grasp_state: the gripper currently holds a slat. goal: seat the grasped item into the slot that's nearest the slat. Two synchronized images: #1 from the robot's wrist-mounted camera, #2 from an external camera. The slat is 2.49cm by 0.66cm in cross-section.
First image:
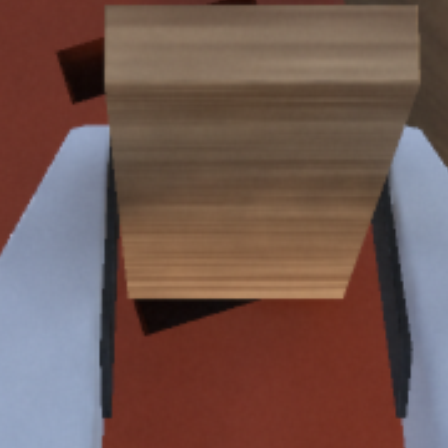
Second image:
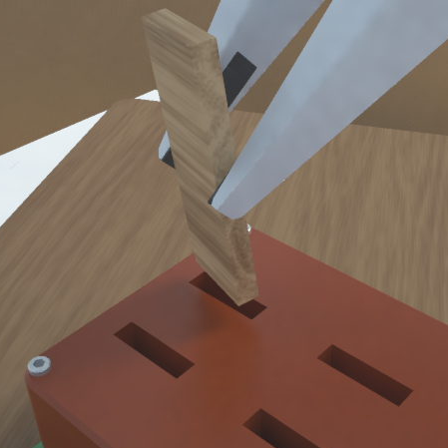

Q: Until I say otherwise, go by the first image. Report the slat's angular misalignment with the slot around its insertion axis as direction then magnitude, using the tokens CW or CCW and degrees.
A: CW 17

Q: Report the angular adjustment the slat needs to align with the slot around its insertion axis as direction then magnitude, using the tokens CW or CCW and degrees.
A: CCW 17

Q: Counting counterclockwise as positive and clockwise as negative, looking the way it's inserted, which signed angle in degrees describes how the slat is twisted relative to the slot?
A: -17°

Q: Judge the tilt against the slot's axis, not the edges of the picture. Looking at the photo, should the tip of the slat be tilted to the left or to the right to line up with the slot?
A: To the right.

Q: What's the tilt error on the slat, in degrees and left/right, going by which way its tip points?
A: 2° left

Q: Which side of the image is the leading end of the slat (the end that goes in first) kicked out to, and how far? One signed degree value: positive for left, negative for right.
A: 2°

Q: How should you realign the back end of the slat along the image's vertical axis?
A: Tilt it down

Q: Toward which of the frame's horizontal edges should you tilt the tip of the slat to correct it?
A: Toward the top edge

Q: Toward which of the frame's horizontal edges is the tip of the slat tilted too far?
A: Toward the bottom edge
